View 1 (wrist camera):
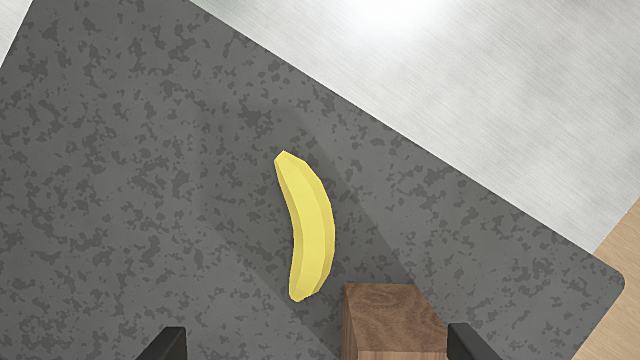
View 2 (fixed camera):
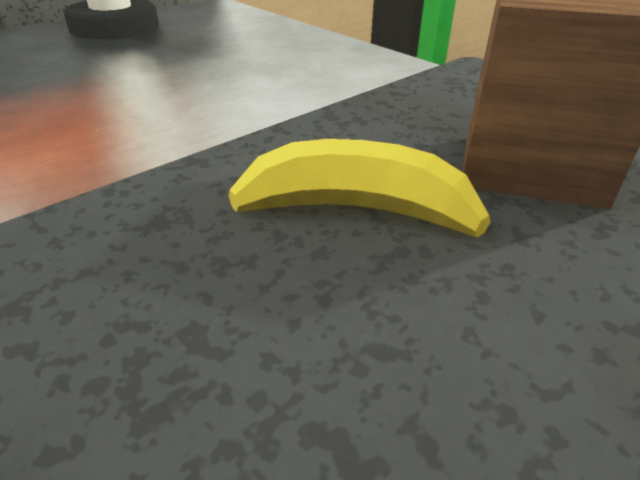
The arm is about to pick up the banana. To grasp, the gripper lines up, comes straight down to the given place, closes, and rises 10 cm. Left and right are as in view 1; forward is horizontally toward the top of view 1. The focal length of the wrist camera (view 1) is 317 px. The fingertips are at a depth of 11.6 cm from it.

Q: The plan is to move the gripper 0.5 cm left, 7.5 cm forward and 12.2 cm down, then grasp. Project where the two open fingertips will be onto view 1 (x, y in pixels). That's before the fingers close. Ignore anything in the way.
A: (243, 138) and (375, 137)

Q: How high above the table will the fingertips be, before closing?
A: 1.8 cm

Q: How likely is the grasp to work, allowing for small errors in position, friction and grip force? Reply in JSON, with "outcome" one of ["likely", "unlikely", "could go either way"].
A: {"outcome": "unlikely"}
